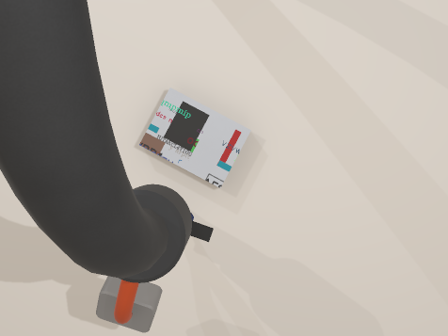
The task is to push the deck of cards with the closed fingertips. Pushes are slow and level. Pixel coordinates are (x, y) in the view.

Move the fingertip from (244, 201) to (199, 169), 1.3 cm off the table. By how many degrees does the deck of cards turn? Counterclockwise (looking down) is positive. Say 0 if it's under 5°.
-15
